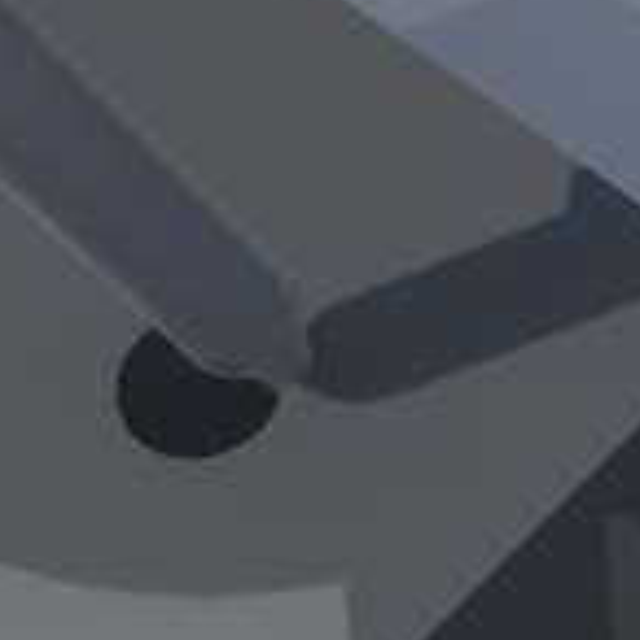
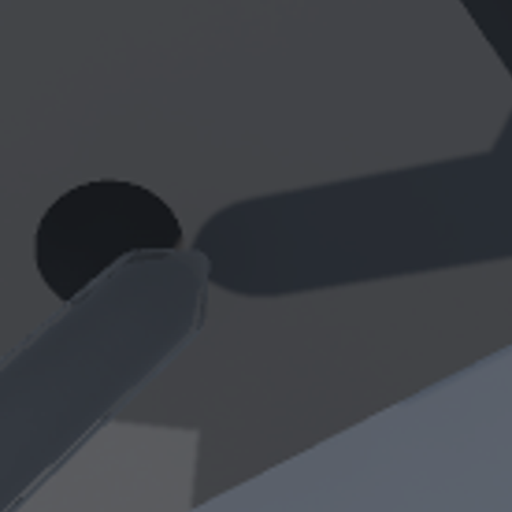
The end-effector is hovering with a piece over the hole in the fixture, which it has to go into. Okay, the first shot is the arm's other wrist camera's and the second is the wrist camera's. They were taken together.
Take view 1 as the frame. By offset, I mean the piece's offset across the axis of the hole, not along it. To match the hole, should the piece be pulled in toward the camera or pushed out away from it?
Pushed out

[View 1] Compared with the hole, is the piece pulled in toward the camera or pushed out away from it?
Pulled in

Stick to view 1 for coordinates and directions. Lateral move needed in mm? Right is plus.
-7 mm

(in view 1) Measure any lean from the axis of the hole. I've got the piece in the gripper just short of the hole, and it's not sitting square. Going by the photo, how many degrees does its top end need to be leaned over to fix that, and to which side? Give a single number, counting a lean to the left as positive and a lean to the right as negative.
-20°

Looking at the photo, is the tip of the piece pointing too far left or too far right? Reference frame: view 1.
It's pointing too far right.
